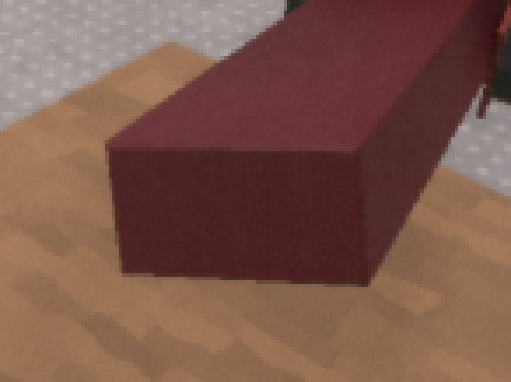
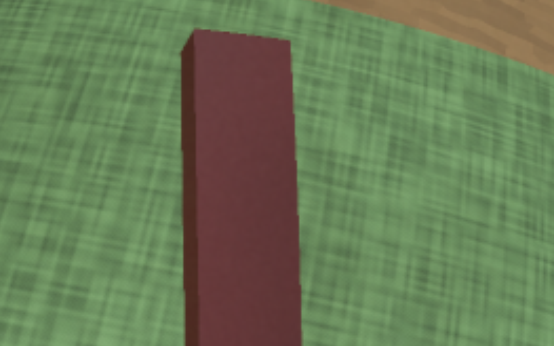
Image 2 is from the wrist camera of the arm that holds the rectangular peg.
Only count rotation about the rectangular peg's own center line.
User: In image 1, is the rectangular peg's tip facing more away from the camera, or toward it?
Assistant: toward

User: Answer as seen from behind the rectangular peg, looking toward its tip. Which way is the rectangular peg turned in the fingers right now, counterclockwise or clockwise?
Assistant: clockwise
